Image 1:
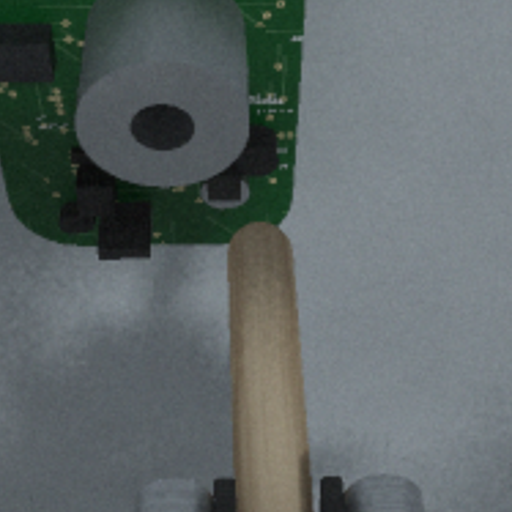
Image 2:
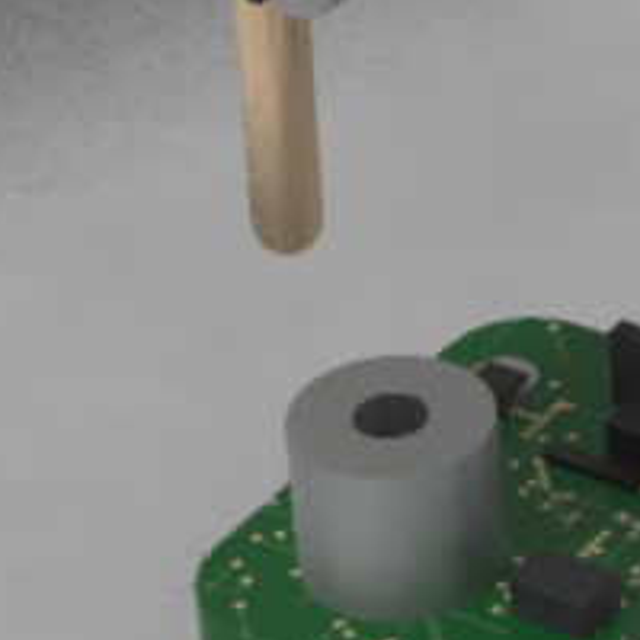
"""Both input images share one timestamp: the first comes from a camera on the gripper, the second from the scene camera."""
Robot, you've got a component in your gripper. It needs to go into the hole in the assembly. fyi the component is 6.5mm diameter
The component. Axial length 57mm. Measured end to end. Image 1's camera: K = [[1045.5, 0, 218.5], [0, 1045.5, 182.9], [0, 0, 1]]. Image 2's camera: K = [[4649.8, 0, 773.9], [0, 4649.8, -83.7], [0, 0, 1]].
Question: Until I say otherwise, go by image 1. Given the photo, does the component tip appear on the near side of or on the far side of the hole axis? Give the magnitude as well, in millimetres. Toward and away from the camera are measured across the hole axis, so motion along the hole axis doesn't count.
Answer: 0 mm
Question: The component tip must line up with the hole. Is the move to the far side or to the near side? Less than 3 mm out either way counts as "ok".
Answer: ok
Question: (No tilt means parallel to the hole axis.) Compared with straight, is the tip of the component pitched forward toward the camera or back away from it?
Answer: The tip is pitched forward toward the camera.
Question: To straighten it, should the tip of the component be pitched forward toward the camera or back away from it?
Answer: The tip should be pitched back away from the camera.
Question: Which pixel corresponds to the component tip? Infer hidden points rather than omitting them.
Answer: (258, 229)
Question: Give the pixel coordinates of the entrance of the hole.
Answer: (162, 127)
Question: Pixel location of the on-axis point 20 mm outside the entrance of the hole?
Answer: (157, 272)
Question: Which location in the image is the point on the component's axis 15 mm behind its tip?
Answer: (266, 359)
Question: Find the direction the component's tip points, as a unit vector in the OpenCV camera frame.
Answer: [-0.02, -0.76, 0.65]
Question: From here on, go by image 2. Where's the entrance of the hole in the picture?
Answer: (390, 415)
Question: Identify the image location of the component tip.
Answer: (289, 249)
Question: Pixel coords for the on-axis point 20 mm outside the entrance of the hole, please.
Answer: (375, 231)
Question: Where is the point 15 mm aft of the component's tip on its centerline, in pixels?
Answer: (278, 104)
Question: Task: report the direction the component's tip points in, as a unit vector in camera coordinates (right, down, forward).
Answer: [0.01, 0.89, 0.46]
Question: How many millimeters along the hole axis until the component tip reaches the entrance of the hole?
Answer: 15 mm
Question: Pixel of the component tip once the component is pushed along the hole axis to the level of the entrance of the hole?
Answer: (302, 384)
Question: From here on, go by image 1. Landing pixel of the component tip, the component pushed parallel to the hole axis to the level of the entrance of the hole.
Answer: (253, 126)
